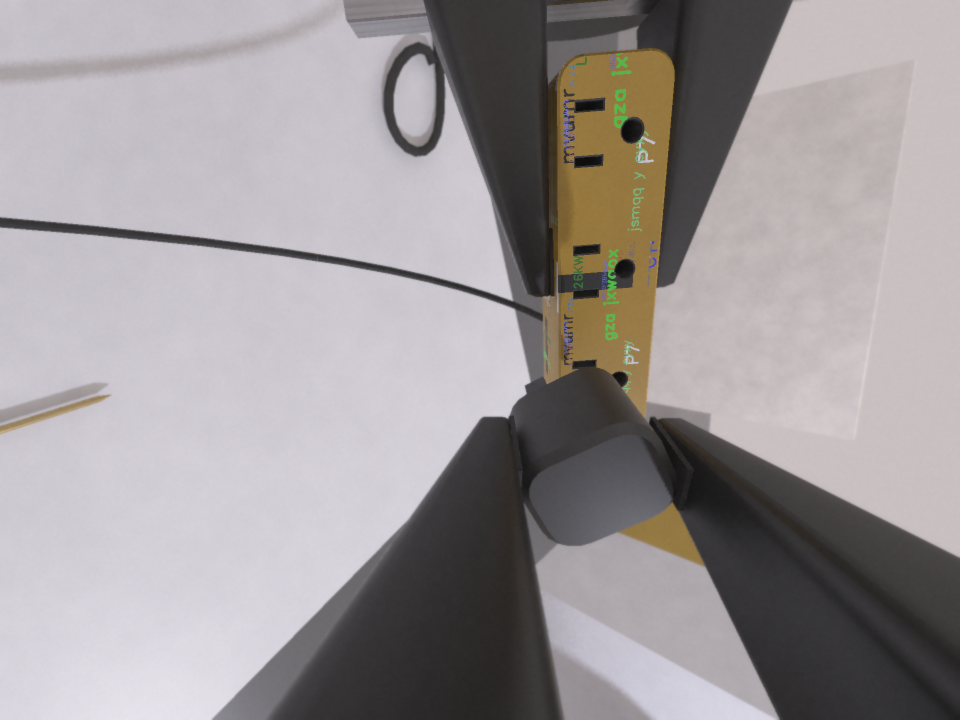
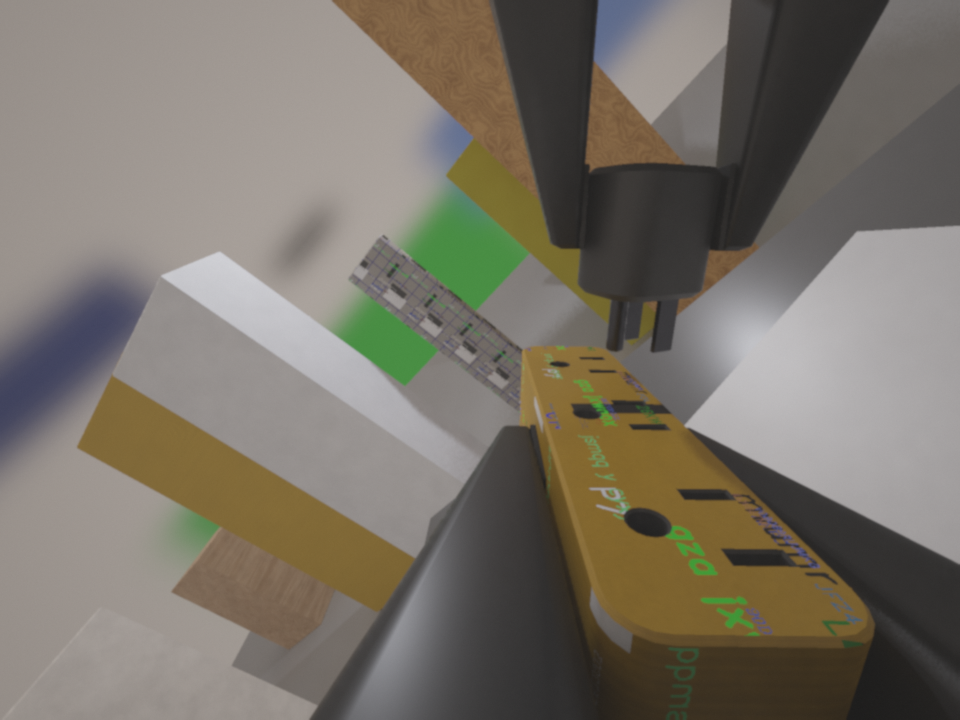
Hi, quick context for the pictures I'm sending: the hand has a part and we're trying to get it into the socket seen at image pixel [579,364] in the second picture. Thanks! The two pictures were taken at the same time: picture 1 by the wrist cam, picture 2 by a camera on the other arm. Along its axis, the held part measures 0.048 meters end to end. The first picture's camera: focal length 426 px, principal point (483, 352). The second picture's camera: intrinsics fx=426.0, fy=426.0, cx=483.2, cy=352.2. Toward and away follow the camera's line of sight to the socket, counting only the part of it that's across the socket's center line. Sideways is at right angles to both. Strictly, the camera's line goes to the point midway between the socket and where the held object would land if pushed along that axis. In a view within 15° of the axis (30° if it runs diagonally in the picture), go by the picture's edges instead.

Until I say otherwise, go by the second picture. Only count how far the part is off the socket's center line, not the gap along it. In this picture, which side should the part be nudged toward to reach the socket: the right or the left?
It should be nudged toward the left.
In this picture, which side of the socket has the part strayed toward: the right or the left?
It has strayed toward the right.
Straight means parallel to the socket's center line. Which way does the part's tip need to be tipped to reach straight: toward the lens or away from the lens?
Toward the lens, by 2.7°.
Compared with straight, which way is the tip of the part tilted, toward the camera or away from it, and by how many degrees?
Away from the camera, 2.7°
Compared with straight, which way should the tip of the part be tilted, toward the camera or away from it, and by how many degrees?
Toward the camera, 2.7°
